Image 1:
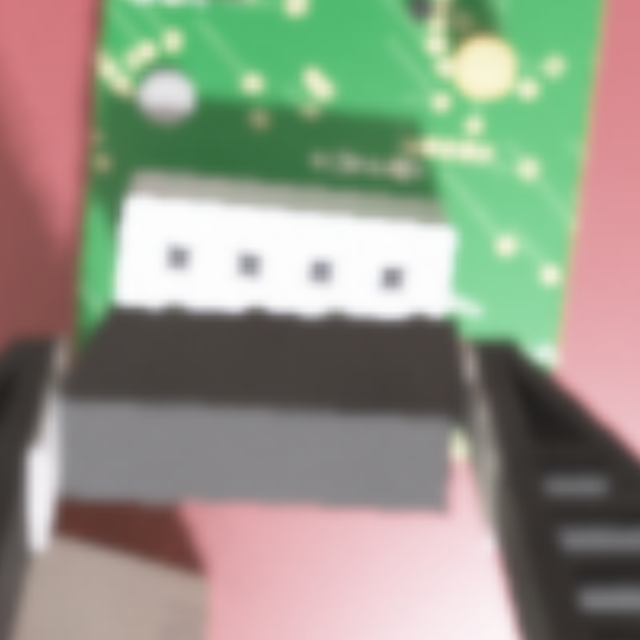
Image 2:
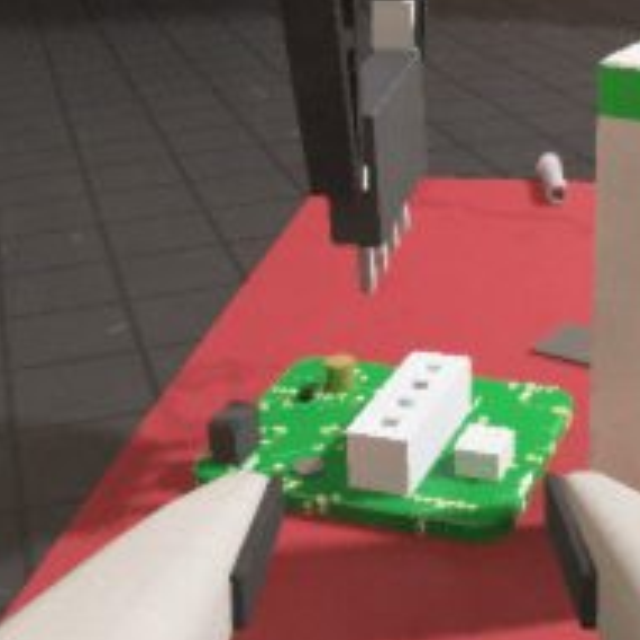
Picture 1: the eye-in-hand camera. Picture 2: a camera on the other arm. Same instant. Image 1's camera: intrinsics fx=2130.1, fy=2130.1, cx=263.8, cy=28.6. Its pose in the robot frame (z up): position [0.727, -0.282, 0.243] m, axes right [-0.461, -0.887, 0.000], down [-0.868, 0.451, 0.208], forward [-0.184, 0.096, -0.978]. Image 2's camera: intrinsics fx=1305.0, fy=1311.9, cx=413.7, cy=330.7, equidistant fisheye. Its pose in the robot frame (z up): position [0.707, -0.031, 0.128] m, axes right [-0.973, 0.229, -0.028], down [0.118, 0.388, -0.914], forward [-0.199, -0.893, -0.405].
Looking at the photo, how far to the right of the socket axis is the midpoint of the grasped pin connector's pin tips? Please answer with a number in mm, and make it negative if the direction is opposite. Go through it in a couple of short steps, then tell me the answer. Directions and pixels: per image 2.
Leading end at (385, 257), socket at (410, 392)
Gap along the axis ≈ 26.9 mm
Pushed straight in, it lands at (390, 388)
Its miss has a component of 20.1 px left
Scale that way ≈ 5.2 px/mm
Offset = 20.1 / 5.2 = 3.9 mm
Answer: -3.9
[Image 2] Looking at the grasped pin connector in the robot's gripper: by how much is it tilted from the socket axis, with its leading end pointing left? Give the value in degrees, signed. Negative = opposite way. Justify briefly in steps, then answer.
Leading end at (385, 257)
30 mm back along its center line: (375, 105)
If it were straight, that would be at (379, 99)
The difference has a component of 4.2 px left
At about 5.68 px/mm, that's 4.2 / 5.68 = 0.7 mm
Its back end leans asin(0.7 / 30) = 1° that way, so its leading end points right
Answer: -1
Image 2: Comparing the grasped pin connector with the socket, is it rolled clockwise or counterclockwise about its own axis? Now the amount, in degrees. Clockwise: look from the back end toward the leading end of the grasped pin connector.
Counterclockwise, 6°
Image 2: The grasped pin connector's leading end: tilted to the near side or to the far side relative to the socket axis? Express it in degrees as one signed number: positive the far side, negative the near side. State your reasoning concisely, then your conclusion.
If it were straight, the grasped pin connector would be seen about 69° from end-on
It's seen about 62° from end-on
Its back end leans 69 - 62 = 7° to the near side, so its leading end points to the far side
Answer: 7
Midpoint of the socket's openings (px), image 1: (284, 267)
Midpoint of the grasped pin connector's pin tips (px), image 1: (296, 313)
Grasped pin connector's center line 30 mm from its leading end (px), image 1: (257, 434)
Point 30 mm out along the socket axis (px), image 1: (287, 365)
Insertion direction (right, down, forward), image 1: [0.00, -0.21, 0.98]
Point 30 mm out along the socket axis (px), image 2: (406, 245)
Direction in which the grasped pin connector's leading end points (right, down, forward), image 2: [0.05, 0.86, 0.51]
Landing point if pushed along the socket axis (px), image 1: (292, 231)
